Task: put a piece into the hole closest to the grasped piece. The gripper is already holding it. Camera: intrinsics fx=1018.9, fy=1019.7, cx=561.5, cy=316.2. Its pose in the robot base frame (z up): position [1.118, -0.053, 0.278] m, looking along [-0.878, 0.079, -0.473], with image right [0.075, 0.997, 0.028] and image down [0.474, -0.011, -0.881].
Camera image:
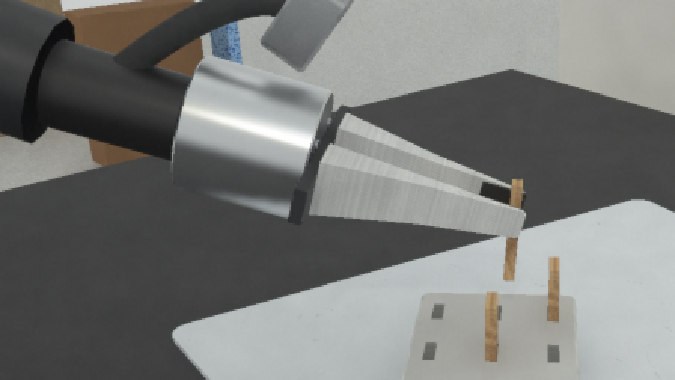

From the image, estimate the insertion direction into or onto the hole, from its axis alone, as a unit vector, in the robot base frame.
[0.00, 0.00, -1.00]
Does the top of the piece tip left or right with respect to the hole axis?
Right
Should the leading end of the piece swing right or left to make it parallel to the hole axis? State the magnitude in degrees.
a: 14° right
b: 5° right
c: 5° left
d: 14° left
b
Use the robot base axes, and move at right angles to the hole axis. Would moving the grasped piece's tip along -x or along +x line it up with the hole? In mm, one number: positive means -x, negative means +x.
6.7
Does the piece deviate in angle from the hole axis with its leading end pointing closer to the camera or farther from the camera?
Closer
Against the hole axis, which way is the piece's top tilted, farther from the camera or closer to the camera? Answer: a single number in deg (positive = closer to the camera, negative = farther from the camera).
-10
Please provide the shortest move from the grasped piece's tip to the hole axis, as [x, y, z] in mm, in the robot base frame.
[-6.7, -6.6, 0.0]
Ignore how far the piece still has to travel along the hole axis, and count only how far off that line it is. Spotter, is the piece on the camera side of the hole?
Yes
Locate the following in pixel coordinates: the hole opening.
(495, 312)
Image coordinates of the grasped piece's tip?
(508, 276)
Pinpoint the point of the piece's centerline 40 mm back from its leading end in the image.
(515, 200)
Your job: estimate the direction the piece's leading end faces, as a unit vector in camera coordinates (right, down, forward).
[-0.10, 0.95, 0.30]
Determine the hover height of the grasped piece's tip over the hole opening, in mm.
24.4 mm
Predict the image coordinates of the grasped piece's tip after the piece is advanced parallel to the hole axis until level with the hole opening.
(508, 318)
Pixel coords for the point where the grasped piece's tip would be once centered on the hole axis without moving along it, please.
(495, 271)
